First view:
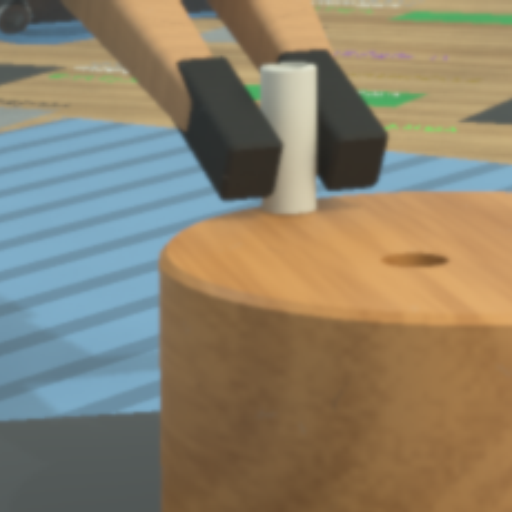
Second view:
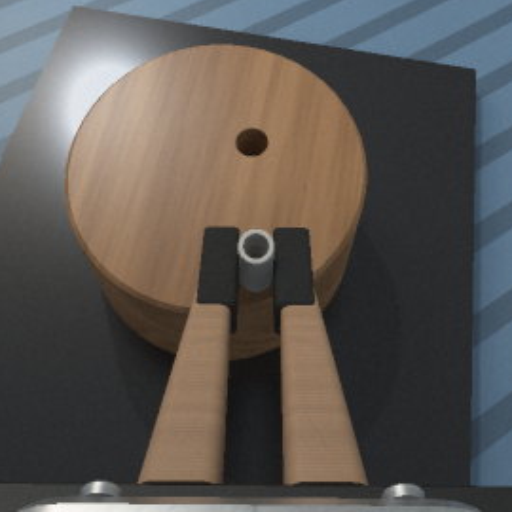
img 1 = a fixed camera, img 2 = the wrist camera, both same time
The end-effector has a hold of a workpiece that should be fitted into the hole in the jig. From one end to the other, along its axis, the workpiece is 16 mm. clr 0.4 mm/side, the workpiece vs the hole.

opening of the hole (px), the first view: x=414, y=260
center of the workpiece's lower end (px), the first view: x=288, y=209
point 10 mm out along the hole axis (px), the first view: x=416, y=162
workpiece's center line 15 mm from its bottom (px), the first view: x=287, y=74
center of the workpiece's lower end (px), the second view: x=256, y=275
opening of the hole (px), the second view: x=251, y=142
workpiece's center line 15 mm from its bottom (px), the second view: x=256, y=247
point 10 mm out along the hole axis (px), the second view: x=251, y=117
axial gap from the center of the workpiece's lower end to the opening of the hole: 0.3 mm
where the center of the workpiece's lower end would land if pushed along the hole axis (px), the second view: x=256, y=276
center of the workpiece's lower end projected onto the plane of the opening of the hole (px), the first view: x=288, y=211

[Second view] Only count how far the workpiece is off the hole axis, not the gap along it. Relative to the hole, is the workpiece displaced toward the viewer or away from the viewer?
Toward the viewer

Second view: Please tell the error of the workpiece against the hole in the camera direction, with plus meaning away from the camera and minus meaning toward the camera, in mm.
-28.8 mm
